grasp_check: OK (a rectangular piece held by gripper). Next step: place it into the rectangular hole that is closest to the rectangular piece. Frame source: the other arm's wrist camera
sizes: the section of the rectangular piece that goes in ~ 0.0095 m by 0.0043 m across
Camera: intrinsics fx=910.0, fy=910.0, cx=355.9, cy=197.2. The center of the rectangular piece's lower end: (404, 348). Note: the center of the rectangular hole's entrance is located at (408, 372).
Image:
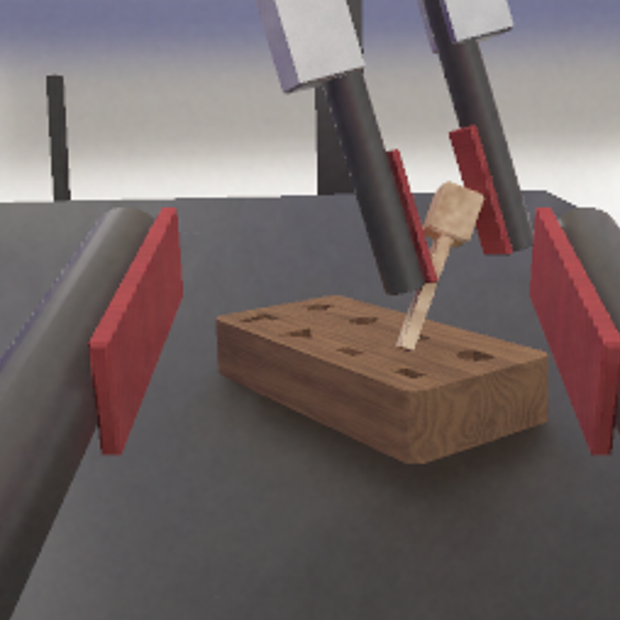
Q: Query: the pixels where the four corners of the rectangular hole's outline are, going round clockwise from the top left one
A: (390, 370), (404, 366), (427, 374), (413, 378)

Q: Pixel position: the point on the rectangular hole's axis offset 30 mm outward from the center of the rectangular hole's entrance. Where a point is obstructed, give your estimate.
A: (407, 276)

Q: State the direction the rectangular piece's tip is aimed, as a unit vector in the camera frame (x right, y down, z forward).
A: [-0.35, 0.91, -0.23]

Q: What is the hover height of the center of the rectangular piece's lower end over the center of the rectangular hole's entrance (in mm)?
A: 7.1

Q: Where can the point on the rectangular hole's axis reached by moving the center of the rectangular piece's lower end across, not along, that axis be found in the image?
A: (408, 349)

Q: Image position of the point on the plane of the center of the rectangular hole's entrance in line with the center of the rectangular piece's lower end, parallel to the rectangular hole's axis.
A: (404, 371)

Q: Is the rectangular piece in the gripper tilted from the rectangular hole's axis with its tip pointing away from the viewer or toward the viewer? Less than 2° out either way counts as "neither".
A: toward

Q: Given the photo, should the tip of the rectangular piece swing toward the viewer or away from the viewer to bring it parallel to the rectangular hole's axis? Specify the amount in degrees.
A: 22° away

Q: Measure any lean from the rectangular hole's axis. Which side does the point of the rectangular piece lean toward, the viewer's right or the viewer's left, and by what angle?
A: The viewer's left, 21°

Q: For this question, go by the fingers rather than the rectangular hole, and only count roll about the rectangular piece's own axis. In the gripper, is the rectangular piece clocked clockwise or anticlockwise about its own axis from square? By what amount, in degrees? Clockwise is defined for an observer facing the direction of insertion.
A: Hard to tell from this view: somewhere between 17° clockwise and 20° anticlockwise. A closer look or another angle would help.

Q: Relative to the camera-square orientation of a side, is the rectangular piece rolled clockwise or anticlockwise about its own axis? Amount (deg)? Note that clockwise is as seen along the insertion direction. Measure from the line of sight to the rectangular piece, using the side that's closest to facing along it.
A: Can't tell exactly from this view: somewhere between 2° clockwise and 36° anticlockwise. A closer look or another angle would help.

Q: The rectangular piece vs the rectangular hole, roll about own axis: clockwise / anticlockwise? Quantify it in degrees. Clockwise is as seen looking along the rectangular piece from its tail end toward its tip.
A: Unclear from this view: probably between 58° clockwise and 21° clockwise. A closer look or another angle would help.

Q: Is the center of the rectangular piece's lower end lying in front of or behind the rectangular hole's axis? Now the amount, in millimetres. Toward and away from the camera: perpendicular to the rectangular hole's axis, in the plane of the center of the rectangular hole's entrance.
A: Hard to tell from this view: probably between 5.0 mm in front and 6.0 mm behind. A closer look or another angle would help.

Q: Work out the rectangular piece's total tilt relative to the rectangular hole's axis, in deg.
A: 30
